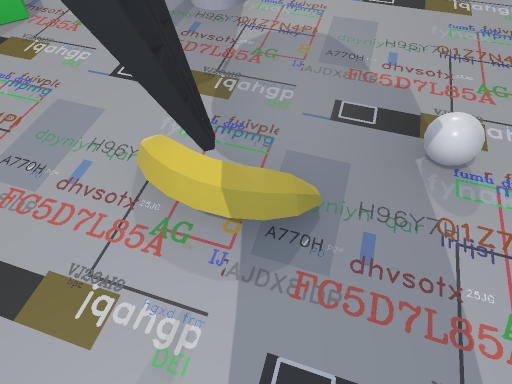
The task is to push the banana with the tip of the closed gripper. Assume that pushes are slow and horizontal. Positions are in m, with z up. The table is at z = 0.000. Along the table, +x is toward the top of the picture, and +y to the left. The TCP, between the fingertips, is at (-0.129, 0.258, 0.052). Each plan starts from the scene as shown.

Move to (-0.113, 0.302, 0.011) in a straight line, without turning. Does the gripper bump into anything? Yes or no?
Yes

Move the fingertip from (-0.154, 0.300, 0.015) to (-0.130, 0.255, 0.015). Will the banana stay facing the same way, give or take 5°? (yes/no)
no

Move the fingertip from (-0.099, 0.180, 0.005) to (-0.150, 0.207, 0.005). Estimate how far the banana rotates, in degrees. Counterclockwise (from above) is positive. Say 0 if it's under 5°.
-17

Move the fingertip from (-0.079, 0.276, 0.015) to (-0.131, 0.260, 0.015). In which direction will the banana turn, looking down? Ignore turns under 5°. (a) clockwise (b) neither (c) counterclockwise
c

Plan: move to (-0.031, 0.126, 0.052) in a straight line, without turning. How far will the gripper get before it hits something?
All the way
